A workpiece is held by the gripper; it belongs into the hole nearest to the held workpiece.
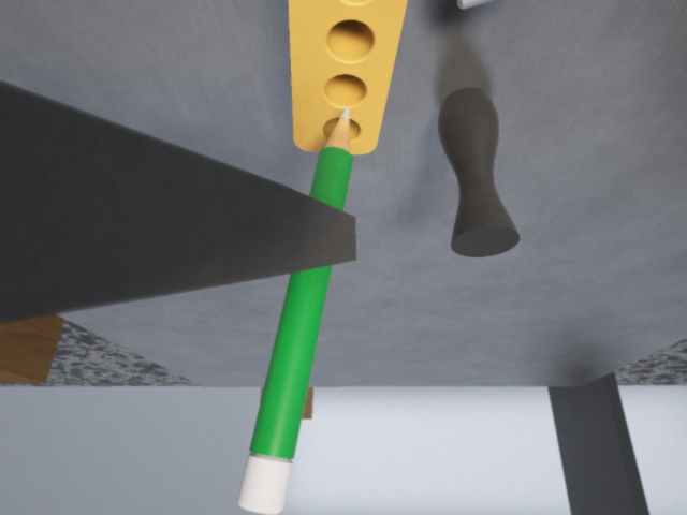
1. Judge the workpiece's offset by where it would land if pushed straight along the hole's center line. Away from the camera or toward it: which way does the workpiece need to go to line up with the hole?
toward
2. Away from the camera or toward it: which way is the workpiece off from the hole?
away
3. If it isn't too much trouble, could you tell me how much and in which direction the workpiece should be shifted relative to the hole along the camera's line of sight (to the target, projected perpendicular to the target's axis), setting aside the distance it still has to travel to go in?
2 mm toward the camera
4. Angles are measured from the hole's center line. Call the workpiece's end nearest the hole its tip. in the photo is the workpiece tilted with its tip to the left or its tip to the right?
right
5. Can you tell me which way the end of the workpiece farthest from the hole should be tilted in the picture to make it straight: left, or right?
Right
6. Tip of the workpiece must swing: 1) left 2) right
1
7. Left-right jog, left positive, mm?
1 mm
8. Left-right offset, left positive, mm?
-1 mm
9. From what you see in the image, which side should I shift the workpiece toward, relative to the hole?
The left
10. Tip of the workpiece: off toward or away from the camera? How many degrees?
Toward, 5°
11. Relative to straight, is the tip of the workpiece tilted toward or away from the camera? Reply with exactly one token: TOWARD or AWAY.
TOWARD
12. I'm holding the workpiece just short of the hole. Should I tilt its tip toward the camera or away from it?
Away from the camera.
